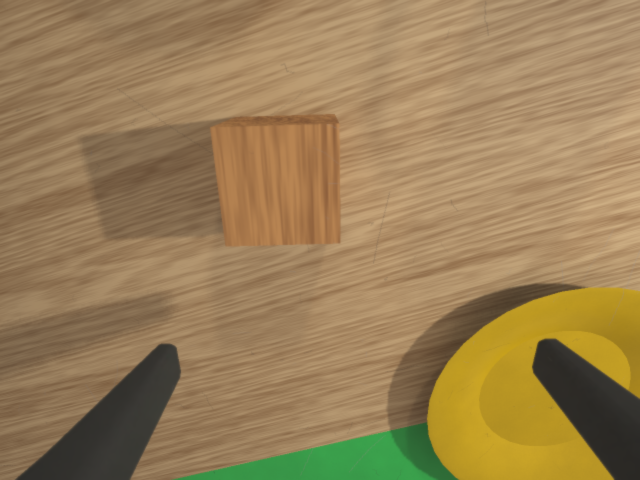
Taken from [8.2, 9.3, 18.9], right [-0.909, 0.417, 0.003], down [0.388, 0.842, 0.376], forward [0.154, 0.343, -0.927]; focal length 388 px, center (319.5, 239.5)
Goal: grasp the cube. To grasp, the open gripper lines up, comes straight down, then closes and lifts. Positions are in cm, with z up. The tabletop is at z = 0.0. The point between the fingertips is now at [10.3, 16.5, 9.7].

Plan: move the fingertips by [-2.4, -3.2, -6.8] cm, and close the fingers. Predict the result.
A finger hits the cube on the way in.

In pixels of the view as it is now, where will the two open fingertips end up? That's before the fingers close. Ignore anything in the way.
[240, 176] and [489, 173]

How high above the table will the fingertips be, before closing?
2.9 cm

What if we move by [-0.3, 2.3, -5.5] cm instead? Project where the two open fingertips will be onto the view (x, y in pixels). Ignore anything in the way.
[254, 313] and [489, 310]

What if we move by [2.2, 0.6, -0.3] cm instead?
[133, 392] and [464, 387]

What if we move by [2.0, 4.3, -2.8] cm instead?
[216, 409] and [473, 405]
